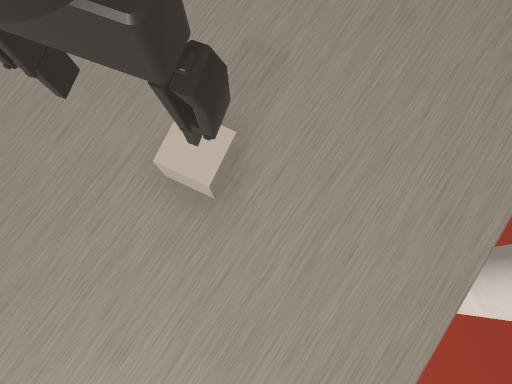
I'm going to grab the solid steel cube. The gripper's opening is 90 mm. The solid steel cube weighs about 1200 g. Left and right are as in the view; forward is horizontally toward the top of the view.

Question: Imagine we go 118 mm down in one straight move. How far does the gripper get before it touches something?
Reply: About 84 mm
